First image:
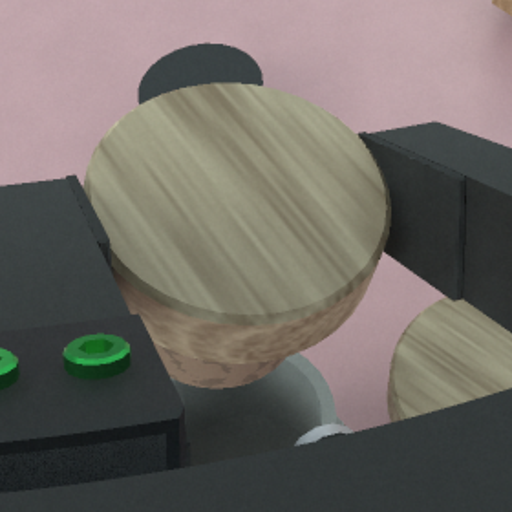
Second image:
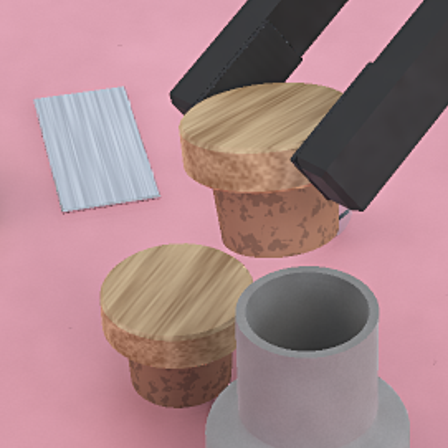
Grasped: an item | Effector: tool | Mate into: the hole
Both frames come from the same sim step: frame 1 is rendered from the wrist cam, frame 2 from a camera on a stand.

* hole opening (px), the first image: [236, 423]
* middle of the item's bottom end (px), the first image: [213, 310]
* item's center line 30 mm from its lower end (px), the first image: [238, 197]
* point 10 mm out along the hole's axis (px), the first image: [232, 400]
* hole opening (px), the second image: [307, 310]
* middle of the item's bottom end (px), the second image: [280, 231]
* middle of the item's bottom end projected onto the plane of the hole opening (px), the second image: [281, 321]
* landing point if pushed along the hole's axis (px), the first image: [228, 387]
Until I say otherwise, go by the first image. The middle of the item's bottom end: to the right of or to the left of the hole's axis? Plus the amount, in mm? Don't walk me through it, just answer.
left, 0.4 mm
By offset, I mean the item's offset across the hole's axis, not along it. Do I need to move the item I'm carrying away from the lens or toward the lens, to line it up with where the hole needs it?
I need to move it toward the lens.
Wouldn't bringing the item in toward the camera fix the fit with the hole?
Yes
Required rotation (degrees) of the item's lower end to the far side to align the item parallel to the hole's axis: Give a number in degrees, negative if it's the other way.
-1
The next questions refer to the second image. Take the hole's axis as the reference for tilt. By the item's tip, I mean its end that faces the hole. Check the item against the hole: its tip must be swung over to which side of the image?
Left
